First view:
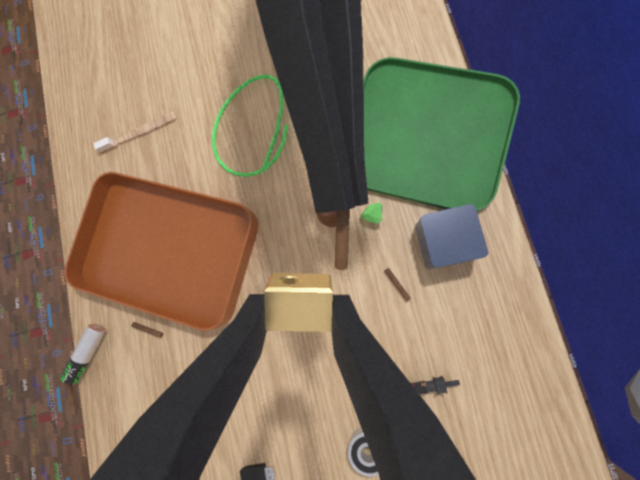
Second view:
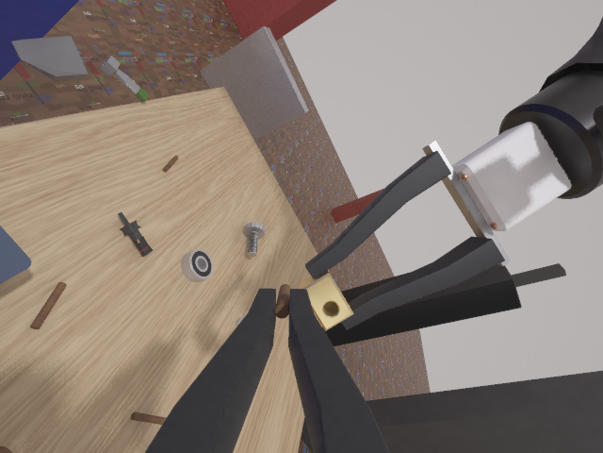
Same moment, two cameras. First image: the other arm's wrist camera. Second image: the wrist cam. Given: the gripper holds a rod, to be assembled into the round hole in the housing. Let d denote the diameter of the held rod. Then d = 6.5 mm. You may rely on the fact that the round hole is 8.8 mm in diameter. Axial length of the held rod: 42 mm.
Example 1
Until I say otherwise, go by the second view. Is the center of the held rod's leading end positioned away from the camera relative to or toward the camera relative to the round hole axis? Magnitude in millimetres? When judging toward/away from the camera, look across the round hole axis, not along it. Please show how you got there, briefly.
The second view: tip at (285, 289), round hole at (331, 309)
The first view: tip at (341, 268), round hole at (289, 279)
Let g be the gap along the axis, d the offset away from the second view's camera, and s the offset to the right in the second view
s ≈ -24.8 mm
In the second view it looks -19.1 mm out along the axis: 0.31 g + 0.93 d + 0.2 s = -19.1
In the first view it looks 5.4 mm out along the axis: 0.93 g + 0.18 d - 0.32 s = 5.4
Solving: g = 0.2 mm, d = -15.3 mm
=> toward, 15.3 mm

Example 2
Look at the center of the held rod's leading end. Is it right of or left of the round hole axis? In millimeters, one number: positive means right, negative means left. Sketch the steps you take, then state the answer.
Tip at (285, 289), round hole at (331, 309)
Gap along the axis ≈ 0.2 mm
Pushed straight in, it lands at (285, 289)
Its miss has a component of 42.7 px left
Scale that way ≈ 1.72 px/mm
Offset = 42.7 / 1.72 = 24.8 mm
=> -24.8

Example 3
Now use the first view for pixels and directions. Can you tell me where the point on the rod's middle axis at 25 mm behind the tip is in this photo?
(342, 218)

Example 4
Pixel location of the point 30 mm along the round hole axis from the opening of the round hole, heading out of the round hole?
(289, 213)

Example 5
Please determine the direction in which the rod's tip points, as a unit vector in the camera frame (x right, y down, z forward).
[-0.02, 0.96, 0.26]

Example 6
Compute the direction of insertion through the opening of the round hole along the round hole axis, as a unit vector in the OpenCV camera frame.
[-0.02, 0.96, 0.26]

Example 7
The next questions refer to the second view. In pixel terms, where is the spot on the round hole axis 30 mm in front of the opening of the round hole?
(337, 328)

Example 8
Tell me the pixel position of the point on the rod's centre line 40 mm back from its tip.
(281, 310)

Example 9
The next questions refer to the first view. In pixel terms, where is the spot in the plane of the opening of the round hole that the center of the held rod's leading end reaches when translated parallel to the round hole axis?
(341, 268)
